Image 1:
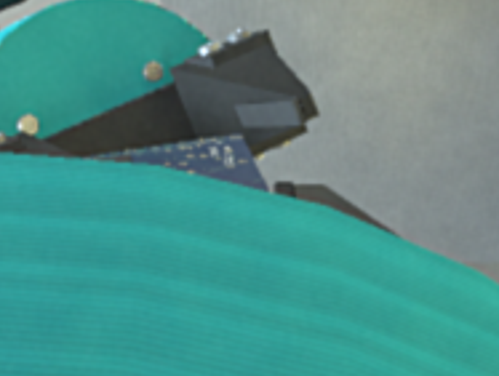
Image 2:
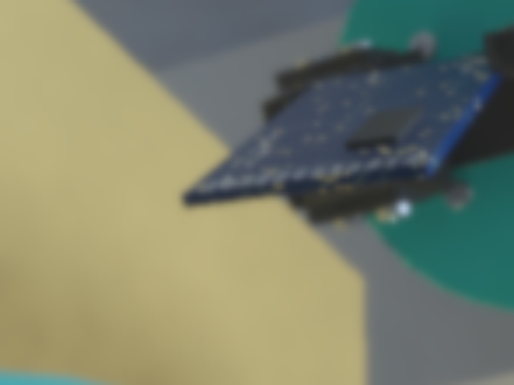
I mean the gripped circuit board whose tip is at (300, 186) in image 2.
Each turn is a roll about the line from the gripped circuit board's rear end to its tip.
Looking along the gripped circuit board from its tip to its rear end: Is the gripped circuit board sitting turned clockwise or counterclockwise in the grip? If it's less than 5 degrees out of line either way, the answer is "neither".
clockwise
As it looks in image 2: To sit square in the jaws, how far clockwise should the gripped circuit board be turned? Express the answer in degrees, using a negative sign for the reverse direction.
-8
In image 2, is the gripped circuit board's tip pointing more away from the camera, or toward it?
toward
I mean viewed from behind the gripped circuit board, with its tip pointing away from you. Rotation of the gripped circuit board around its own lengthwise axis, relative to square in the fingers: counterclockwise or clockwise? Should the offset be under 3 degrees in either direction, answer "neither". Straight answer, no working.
counterclockwise
